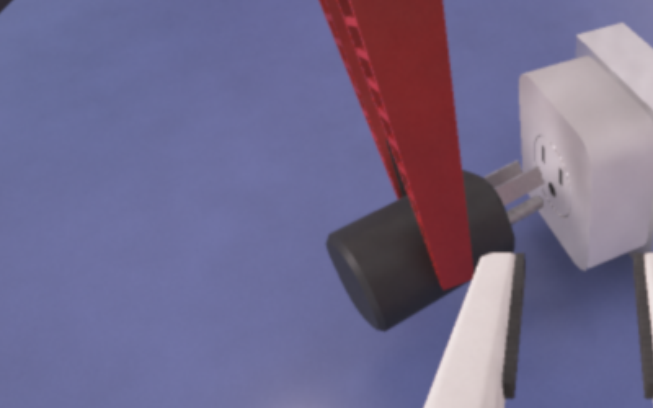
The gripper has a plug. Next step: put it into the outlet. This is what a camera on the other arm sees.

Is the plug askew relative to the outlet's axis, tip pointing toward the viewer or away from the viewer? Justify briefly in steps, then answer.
If it were straight, the plug would be seen about 72° from end-on
It's seen about 65° from end-on
Its back end leans 72 - 65 = 7° toward the viewer, so its tip points away from the viewer
=> away

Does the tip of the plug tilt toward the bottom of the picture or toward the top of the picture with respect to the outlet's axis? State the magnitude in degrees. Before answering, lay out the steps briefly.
Tip at (535, 185)
50 mm back along its center line: (400, 258)
If it were straight, that would be at (387, 237)
The difference has a component of 23.9 px toward the bottom of the picture
At about 3.34 px/mm, that's 23.9 / 3.34 = 7.2 mm
Its back end leans asin(7.2 / 50) = 8° that way, so its tip points toward the top of the picture
=> 8 degrees up

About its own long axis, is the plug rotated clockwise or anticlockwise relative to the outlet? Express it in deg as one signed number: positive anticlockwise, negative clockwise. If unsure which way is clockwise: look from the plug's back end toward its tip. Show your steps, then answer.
Across its tip, its midline runs from (528, 163) to (542, 206)
Matched to the outlet, that would run from (534, 166) to (536, 202)
So it's rolled about 26° anticlockwise
=> 26

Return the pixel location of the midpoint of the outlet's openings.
(552, 176)

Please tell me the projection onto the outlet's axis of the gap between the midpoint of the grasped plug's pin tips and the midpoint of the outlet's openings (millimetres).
6.1

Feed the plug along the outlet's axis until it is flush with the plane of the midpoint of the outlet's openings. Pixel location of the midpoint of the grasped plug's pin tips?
(551, 179)
